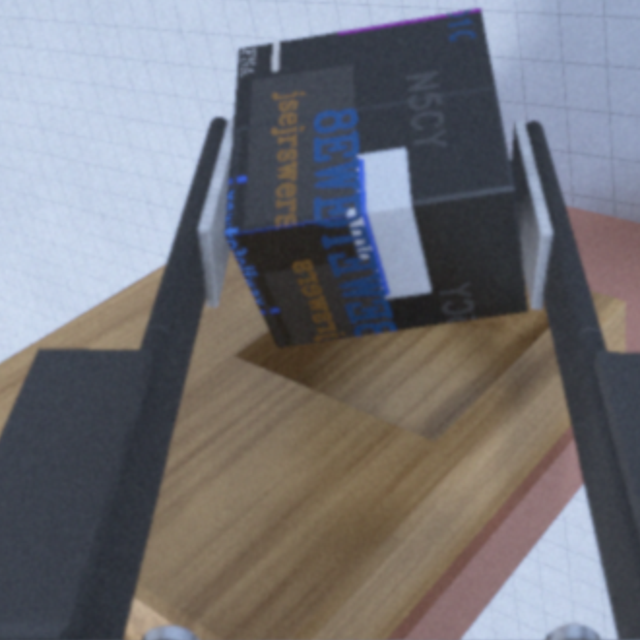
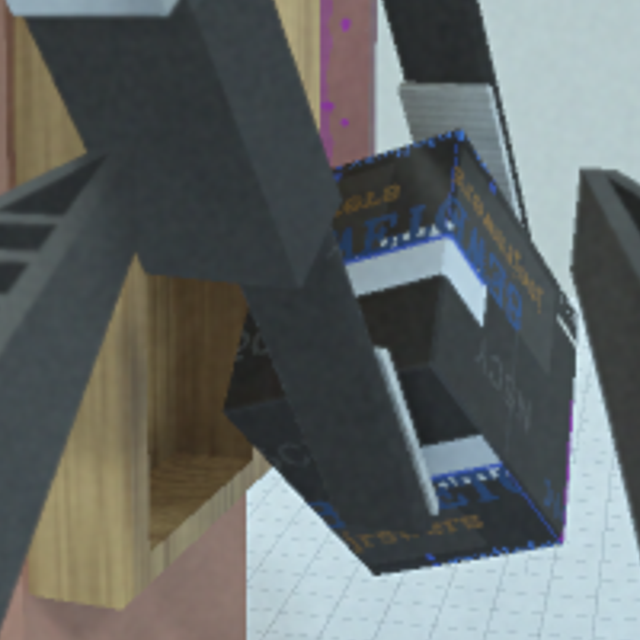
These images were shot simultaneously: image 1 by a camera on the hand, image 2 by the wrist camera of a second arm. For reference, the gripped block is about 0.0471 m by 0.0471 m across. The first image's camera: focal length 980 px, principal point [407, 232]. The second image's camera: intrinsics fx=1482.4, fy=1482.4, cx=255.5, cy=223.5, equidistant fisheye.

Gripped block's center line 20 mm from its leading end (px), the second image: [432, 356]
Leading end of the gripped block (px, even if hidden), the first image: [395, 235]
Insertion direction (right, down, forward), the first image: [0.10, 0.87, 0.48]
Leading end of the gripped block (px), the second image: [324, 381]
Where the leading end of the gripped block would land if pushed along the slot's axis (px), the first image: [404, 316]
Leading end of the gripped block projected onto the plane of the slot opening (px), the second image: [211, 372]
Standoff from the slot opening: 19.6 mm

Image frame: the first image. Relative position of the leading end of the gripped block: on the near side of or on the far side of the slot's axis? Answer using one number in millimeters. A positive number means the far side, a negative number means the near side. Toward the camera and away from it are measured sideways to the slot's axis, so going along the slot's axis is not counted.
4.3

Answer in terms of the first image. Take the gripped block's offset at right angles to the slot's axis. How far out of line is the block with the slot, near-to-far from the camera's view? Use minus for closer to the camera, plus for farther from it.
+4.3 mm

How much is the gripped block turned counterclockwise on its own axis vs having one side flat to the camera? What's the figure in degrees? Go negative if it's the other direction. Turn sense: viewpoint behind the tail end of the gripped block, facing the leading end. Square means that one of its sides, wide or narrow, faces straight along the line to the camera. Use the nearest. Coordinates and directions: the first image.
-8
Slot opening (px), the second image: [205, 358]
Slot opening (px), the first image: [406, 328]
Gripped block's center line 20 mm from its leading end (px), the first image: [377, 167]
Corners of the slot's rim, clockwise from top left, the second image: [145, 229], [253, 188], [253, 459], [149, 553]
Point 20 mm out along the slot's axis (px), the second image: [321, 367]

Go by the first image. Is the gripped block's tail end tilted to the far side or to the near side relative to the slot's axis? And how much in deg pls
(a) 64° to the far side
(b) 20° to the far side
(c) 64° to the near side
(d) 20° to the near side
d

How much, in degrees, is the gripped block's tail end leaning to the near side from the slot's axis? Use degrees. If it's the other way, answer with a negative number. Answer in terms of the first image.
20
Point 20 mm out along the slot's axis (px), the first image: [396, 244]

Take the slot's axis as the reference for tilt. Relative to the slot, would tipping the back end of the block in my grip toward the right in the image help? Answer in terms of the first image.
Yes
